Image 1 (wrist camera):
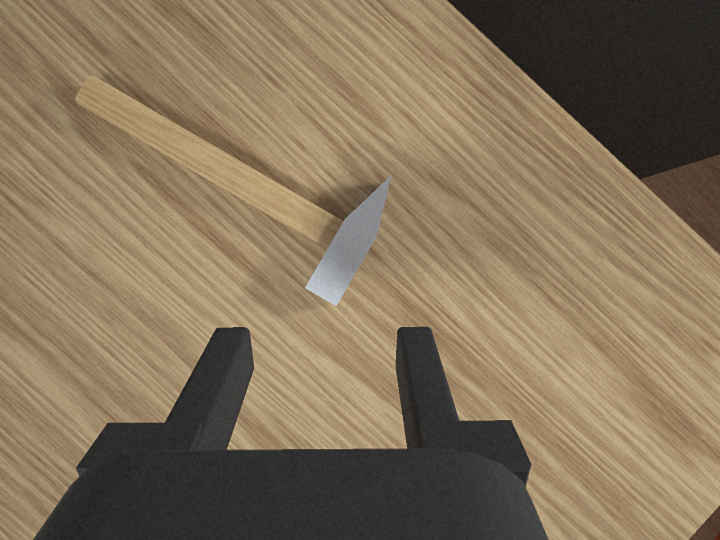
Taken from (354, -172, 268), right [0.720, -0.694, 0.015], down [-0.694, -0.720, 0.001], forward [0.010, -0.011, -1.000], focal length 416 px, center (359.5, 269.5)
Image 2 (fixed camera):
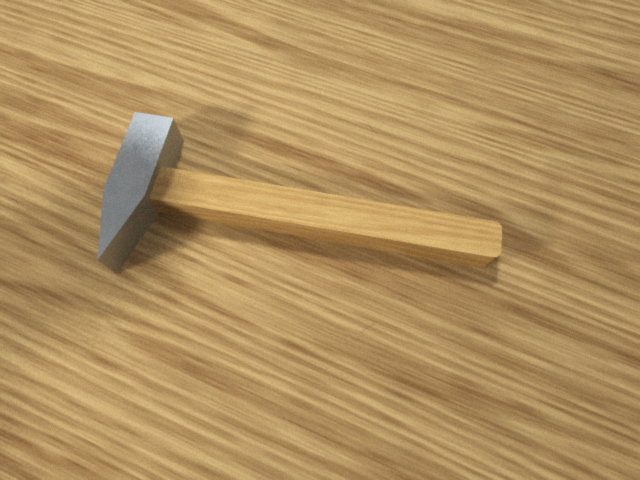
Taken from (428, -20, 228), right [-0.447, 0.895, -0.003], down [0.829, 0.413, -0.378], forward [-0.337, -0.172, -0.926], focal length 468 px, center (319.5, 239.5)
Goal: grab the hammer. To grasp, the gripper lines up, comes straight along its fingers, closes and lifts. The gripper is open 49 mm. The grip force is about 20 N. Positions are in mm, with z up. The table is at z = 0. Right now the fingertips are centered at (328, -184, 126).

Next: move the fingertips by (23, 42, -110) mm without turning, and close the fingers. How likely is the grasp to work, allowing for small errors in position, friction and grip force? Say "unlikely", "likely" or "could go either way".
unlikely

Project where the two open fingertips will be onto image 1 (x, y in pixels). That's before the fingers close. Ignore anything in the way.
(276, 237) and (357, 238)

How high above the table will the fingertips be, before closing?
16 mm

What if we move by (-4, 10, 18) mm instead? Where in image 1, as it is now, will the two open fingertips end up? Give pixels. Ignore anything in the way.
(203, 347) and (368, 346)

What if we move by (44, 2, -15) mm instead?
(342, 255) and (471, 255)

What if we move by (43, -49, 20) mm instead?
(458, 379) and (623, 378)

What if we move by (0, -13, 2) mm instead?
(277, 377) and (423, 377)
